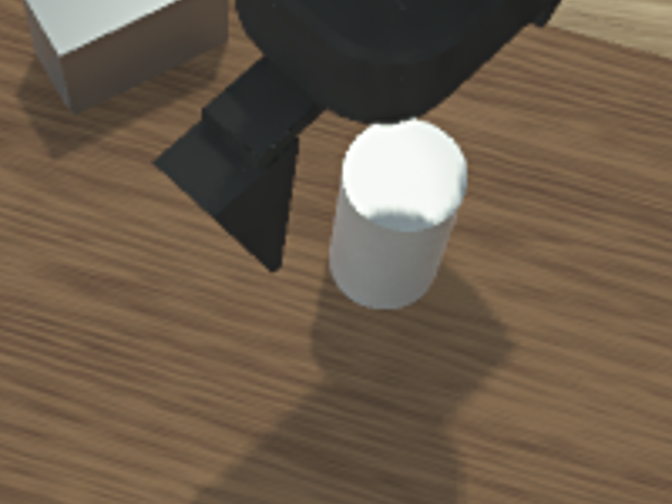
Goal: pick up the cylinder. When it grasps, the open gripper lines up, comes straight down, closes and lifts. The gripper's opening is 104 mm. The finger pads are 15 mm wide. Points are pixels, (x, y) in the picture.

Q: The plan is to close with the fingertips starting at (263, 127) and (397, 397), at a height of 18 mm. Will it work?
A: No
